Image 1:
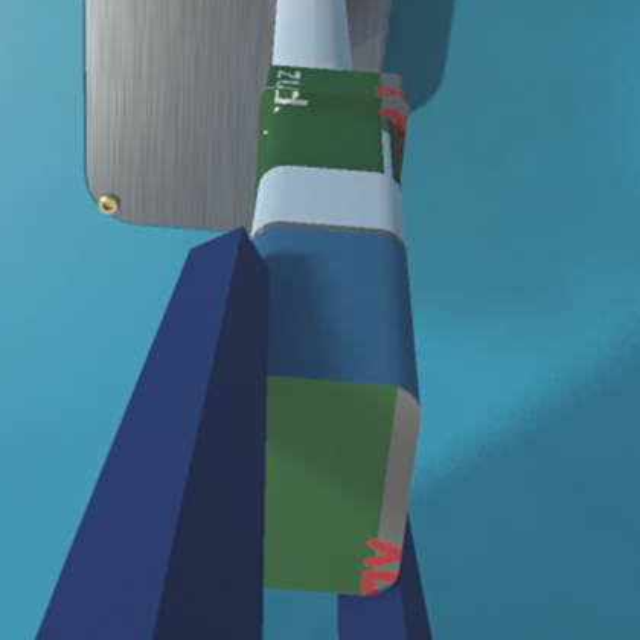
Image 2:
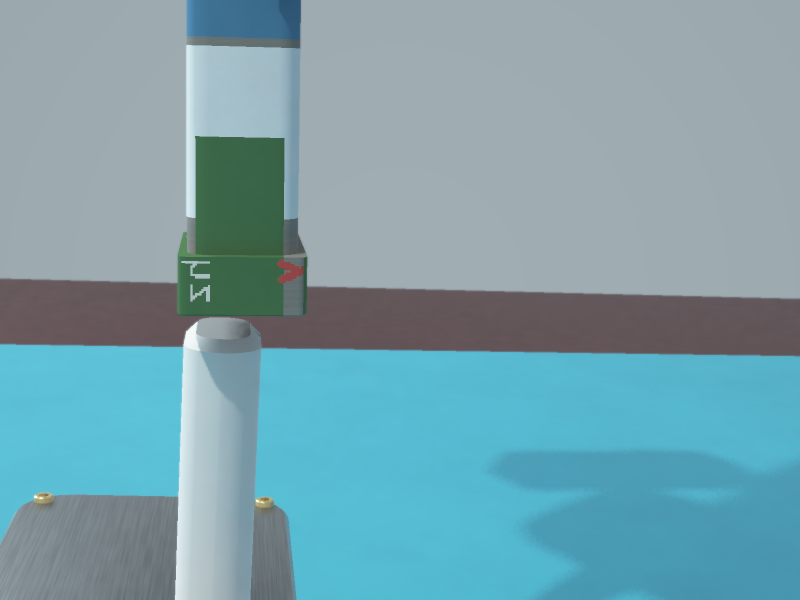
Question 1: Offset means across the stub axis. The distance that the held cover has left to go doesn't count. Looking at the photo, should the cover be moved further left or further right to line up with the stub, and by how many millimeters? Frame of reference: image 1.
Further left, 2.7 mm
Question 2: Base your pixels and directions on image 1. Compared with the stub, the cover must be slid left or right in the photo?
Left
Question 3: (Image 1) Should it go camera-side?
Yes.
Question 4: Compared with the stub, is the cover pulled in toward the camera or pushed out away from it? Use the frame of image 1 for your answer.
Pushed out
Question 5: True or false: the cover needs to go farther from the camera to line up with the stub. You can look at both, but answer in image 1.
False
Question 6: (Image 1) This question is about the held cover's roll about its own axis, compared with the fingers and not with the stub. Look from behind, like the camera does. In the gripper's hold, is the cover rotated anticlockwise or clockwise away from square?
It's rotated clockwise by 30 degrees.
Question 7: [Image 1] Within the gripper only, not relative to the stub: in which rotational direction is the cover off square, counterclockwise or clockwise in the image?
Clockwise
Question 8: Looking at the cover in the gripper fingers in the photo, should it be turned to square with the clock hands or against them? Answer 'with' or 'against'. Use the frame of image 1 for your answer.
against
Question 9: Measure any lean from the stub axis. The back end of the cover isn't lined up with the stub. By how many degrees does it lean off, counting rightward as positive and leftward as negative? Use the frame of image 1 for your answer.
-2°
